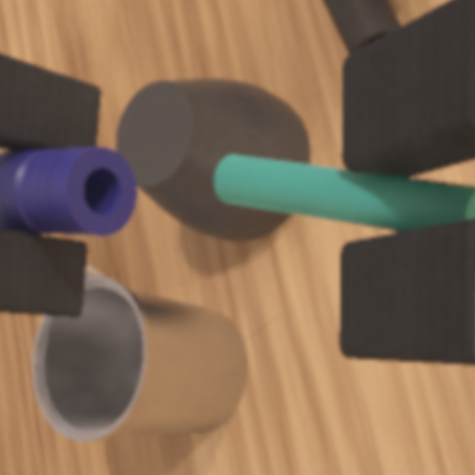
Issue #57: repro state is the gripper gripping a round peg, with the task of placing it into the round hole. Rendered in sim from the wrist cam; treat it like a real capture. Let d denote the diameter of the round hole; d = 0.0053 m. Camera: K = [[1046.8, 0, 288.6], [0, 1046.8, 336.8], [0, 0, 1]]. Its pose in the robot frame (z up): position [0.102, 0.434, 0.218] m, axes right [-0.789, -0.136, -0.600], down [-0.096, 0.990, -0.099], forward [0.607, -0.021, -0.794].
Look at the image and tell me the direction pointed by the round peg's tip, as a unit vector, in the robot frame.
[0.99, -0.11, -0.06]

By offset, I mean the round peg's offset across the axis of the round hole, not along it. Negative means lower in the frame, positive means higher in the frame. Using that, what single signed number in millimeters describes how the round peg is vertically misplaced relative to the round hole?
+1.1 mm

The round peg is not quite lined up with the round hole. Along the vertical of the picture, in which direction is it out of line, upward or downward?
Upward

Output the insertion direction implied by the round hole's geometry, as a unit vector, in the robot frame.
[1.00, 0.00, -0.08]

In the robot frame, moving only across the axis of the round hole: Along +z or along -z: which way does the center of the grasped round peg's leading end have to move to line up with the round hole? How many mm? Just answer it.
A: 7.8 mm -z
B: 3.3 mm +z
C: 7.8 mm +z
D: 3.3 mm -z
D

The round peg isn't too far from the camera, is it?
No, it isn't.

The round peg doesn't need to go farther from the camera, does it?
Yes, it does.

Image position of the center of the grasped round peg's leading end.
[231, 179]

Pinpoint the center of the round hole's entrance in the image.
[102, 191]

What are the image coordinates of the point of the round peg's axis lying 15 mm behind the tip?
[355, 197]

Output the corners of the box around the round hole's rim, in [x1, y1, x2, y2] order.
[83, 167, 121, 215]

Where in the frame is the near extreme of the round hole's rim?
[83, 192]

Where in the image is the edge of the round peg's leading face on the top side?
[233, 155]

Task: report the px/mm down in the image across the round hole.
9.1

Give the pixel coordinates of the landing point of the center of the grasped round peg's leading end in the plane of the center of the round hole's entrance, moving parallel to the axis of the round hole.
[79, 181]

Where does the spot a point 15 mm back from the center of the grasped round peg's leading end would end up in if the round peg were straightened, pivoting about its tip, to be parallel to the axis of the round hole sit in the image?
[357, 176]
